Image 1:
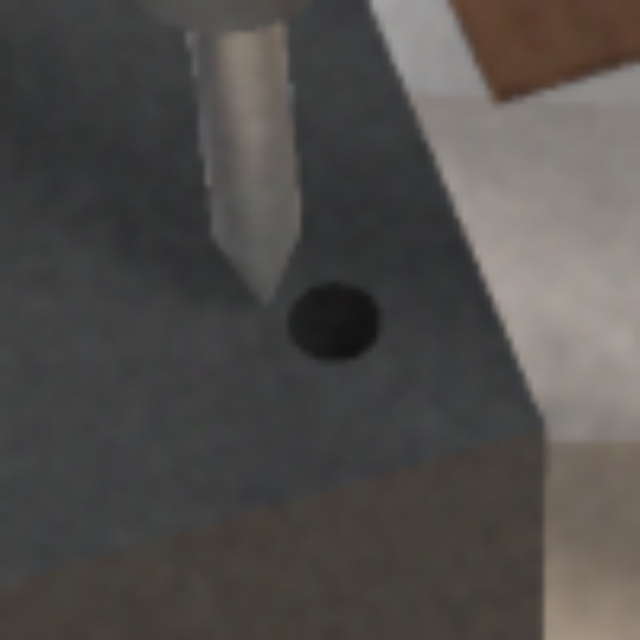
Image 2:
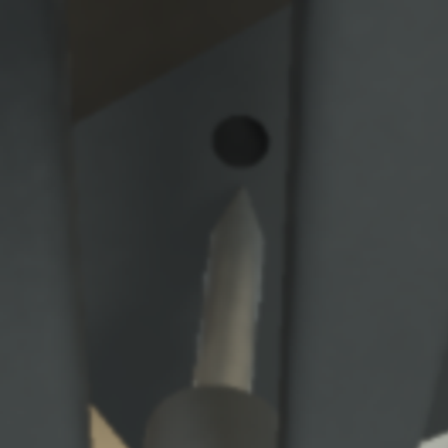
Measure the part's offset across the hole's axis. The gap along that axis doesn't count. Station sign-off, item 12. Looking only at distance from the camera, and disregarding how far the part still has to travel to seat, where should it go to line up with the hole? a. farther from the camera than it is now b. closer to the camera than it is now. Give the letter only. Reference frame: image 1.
b
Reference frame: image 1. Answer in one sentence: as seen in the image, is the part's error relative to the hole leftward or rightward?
Its error is leftward.
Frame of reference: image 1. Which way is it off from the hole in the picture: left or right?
Left
